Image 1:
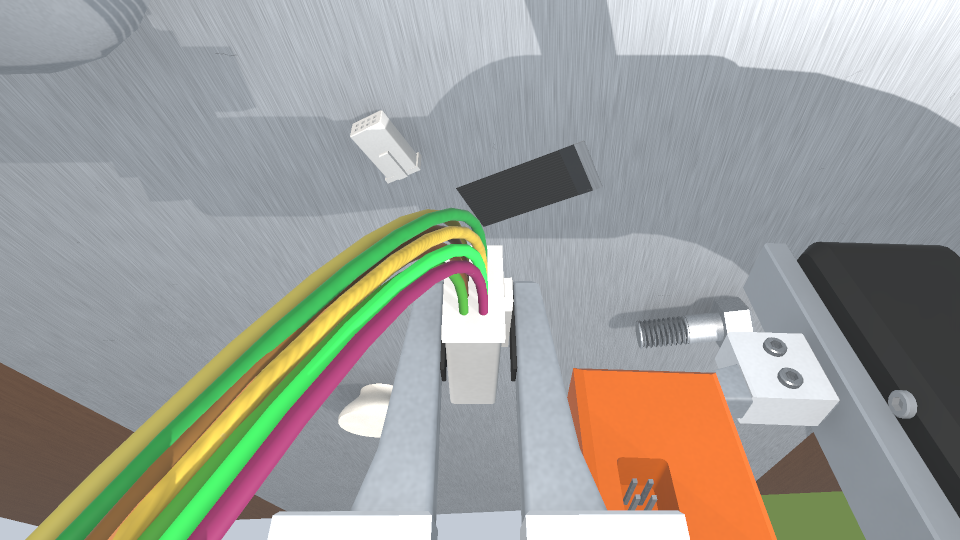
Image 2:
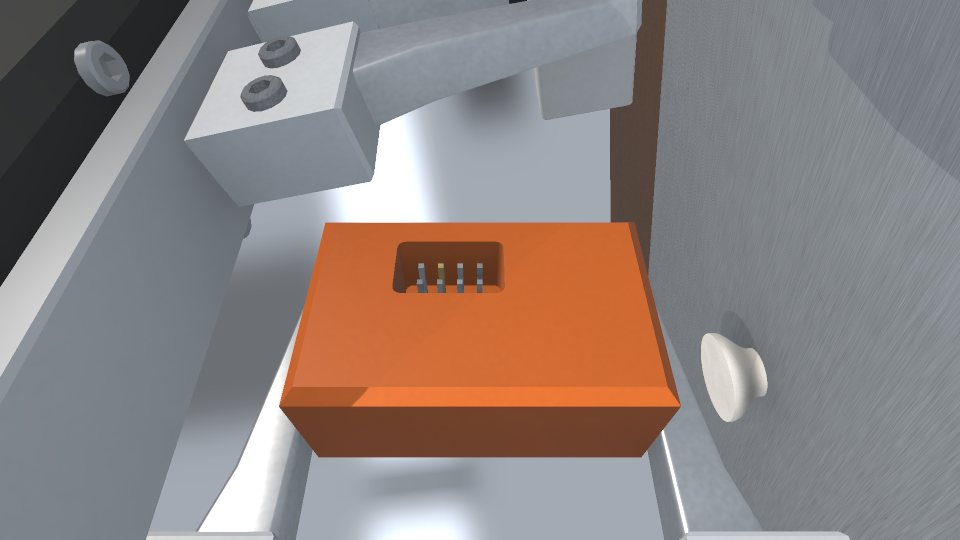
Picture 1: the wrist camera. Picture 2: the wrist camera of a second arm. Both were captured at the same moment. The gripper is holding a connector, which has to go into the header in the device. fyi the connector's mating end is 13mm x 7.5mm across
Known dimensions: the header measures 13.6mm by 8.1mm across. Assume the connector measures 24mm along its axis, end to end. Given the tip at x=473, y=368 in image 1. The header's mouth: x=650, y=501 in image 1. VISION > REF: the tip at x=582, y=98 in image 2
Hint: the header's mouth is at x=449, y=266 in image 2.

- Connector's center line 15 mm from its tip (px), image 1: x=473, y=322
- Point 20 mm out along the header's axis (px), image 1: x=687, y=430
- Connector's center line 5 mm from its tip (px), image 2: x=582, y=68
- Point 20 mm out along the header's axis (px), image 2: x=439, y=133
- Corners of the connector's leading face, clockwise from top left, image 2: x=536, y=91, x=622, y=76, x=633, y=105, x=542, y=122
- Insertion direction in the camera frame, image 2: [0.00, 0.61, 0.79]
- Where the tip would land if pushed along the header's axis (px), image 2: x=577, y=129
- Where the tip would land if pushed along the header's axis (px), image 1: x=473, y=386
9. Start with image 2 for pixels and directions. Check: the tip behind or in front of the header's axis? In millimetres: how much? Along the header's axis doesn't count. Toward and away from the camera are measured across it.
29 mm behind
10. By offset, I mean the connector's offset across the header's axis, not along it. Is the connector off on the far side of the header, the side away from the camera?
Yes
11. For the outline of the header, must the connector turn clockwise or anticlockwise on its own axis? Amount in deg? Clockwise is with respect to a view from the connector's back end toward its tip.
2° clockwise
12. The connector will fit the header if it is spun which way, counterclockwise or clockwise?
clockwise
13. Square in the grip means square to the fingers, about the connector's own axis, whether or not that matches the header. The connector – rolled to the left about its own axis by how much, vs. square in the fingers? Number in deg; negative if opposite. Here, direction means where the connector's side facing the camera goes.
0
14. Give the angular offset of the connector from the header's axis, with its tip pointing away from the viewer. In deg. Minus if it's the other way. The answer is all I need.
2
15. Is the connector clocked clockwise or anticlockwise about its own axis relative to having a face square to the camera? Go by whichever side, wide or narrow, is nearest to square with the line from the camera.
Anticlockwise
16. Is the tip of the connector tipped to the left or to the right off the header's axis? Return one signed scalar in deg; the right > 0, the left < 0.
10
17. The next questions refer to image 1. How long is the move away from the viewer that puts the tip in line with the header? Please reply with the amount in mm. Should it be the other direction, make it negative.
-12
